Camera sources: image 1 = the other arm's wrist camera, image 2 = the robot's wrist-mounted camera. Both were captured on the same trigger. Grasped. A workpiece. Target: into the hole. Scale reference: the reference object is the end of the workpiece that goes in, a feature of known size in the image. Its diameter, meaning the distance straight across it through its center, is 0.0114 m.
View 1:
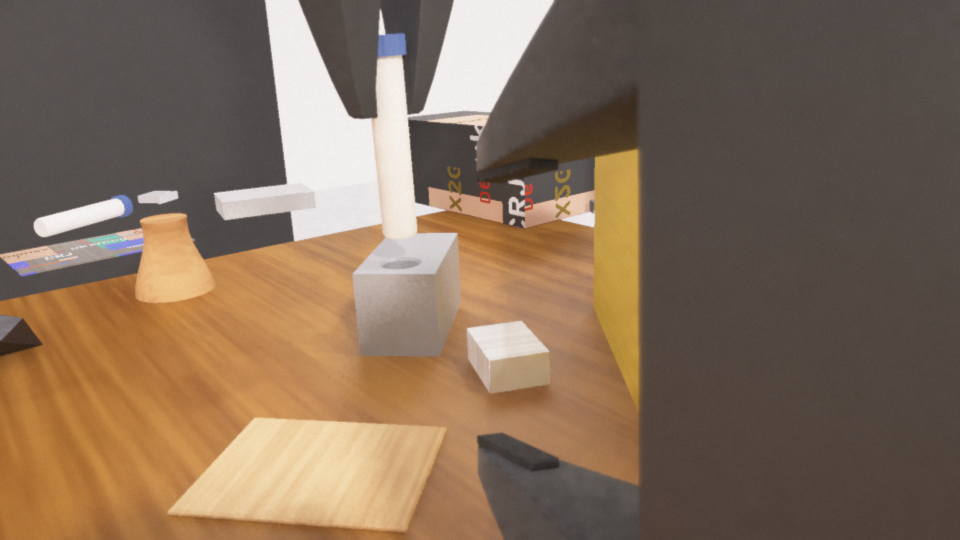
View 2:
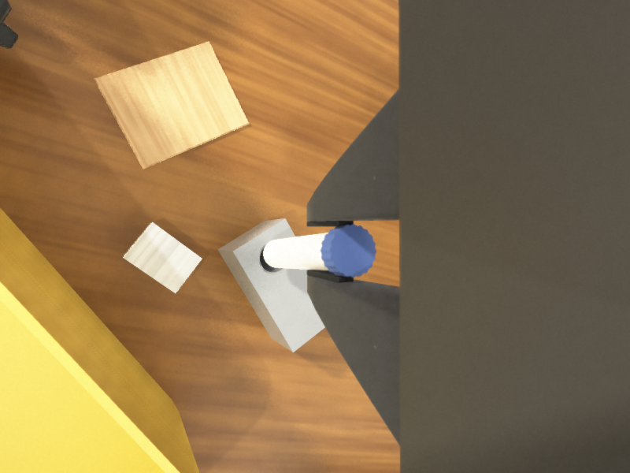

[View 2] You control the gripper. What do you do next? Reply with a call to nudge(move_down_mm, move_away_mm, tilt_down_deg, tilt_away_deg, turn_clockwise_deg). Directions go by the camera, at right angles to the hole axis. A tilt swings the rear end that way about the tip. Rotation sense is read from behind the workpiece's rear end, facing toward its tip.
nudge(1.9, 3.5, 2, 1, 0)
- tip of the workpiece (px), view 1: (400, 234)
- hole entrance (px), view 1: (400, 263)
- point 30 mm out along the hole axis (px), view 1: (393, 175)
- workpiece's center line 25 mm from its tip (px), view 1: (393, 159)
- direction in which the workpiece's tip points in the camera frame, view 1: [0.05, 0.94, 0.34]
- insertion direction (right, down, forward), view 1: [0.04, 0.95, 0.30]
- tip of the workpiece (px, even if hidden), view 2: (276, 253)
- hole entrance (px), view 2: (274, 258)
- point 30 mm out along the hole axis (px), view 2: (302, 261)
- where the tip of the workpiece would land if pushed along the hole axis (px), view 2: (267, 252)
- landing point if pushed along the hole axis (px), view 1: (402, 266)
